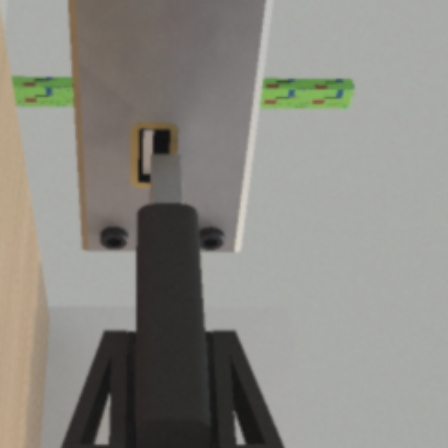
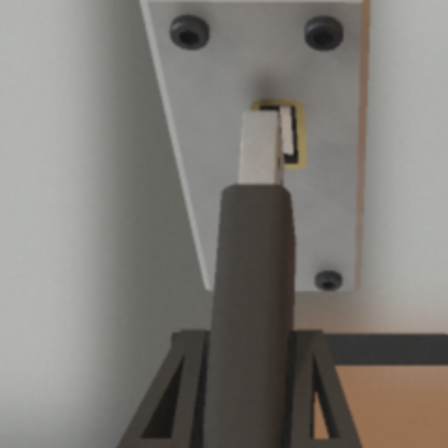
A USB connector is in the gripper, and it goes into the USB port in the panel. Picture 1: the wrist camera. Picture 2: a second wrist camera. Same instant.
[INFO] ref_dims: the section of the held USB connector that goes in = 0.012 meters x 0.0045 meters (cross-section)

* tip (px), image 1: (165, 182)
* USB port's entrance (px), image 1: (153, 156)
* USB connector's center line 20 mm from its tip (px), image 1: (167, 287)
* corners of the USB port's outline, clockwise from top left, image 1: (138, 128), (170, 128), (168, 183), (137, 183)
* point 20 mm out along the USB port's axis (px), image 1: (155, 266)
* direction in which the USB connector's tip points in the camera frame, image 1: [0.00, -0.61, 0.80]
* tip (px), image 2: (264, 137)
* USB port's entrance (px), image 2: (279, 135)
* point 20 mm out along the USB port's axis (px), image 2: (273, 260)
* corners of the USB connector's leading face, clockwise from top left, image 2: (243, 109), (278, 109), (284, 162), (251, 162)
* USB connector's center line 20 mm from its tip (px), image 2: (257, 273)
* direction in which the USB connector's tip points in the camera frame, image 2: [0.00, -0.87, 0.49]
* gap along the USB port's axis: 3 mm
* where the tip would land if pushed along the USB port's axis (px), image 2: (265, 121)
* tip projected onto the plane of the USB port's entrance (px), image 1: (164, 169)
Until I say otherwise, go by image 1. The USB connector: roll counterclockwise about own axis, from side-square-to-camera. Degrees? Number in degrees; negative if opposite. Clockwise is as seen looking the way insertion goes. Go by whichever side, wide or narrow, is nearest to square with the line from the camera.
-2
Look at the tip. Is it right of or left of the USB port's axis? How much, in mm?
2 mm right
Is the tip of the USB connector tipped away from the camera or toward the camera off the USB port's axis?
away
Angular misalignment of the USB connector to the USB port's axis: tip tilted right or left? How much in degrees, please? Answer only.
0 degrees
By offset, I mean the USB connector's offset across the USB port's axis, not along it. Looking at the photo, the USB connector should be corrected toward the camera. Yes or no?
Yes
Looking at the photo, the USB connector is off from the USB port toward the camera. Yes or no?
No
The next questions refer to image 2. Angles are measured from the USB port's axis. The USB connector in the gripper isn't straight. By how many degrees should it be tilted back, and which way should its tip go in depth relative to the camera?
5°, tip away from the camera
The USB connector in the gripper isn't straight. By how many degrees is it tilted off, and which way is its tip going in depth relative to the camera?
5°, tip toward the camera
